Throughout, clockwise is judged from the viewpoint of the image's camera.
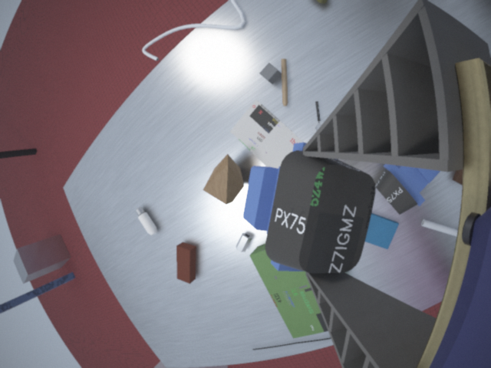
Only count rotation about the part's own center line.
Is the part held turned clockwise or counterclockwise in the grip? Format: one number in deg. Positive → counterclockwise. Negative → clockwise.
-15.6
